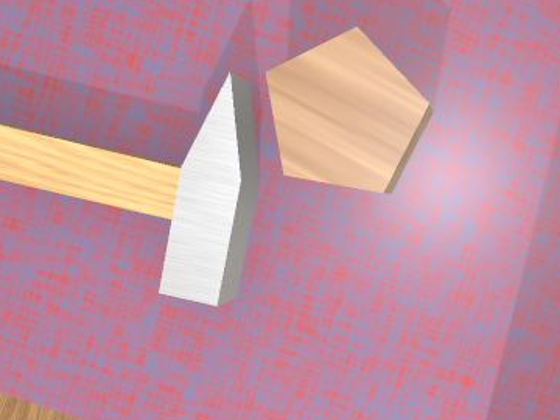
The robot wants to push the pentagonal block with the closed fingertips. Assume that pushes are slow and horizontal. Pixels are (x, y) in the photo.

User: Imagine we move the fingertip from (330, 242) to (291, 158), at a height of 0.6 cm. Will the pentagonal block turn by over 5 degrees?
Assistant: Yes.

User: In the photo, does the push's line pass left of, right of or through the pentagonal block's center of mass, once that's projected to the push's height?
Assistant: Left of it

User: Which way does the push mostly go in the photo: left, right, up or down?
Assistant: up
